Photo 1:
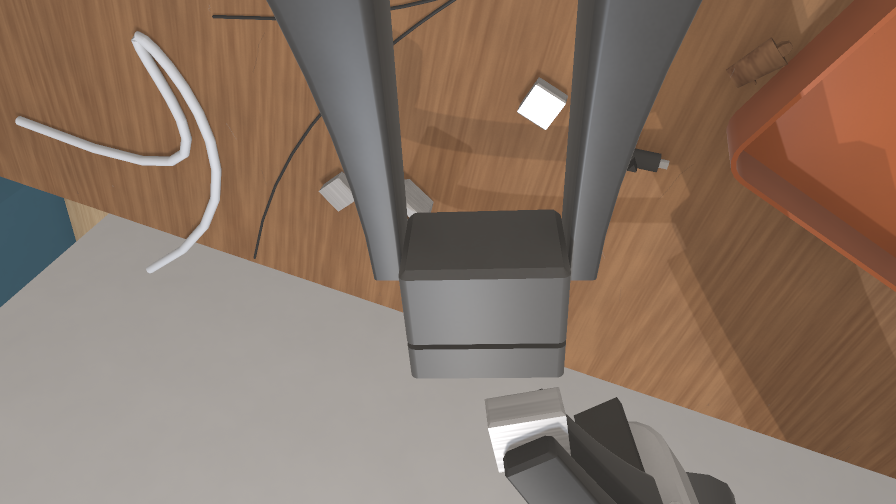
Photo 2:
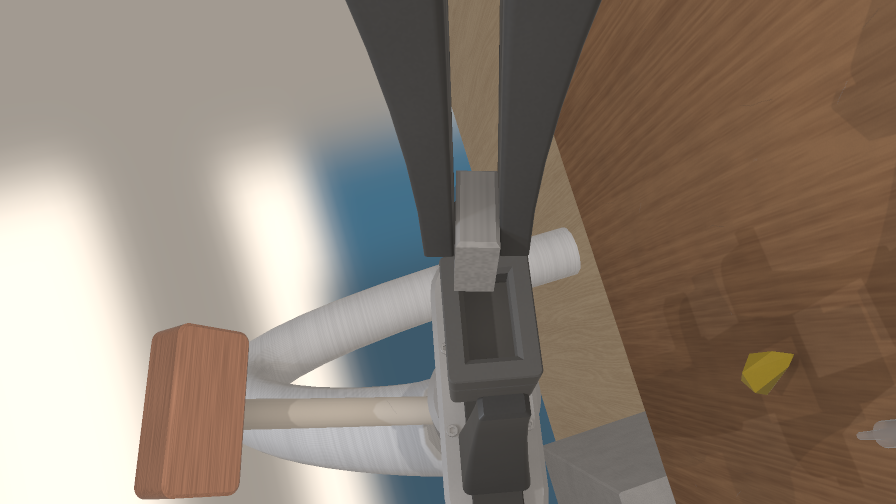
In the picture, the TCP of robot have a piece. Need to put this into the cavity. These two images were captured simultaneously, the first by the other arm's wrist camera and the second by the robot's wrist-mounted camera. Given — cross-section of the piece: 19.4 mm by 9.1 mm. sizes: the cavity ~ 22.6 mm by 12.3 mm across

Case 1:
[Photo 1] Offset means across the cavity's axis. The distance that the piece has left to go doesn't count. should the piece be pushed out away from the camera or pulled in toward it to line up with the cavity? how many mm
pushed out away from the camera, 3.4 mm
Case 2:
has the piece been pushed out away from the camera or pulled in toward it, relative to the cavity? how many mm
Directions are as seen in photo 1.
pulled in toward the camera, 3.4 mm
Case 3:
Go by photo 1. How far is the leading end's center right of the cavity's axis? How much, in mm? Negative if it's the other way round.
+8.9
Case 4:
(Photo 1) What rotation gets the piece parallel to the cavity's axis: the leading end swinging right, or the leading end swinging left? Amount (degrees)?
Right, 7.4 degrees
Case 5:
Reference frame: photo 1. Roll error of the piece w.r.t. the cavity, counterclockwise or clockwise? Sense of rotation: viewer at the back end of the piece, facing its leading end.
Clockwise
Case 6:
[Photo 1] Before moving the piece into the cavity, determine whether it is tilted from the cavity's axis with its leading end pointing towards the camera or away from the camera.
Towards
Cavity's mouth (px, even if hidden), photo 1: (486, 341)
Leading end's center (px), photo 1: (523, 405)
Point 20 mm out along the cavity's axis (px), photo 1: (488, 397)
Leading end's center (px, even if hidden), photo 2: (473, 256)
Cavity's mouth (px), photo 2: (489, 313)
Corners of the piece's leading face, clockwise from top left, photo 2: (458, 224), (488, 225), (489, 289), (457, 289)
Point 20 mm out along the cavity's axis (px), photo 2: (492, 288)
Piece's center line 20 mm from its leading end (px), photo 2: (477, 209)
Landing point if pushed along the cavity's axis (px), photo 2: (472, 283)
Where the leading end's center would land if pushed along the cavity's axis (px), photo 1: (524, 351)
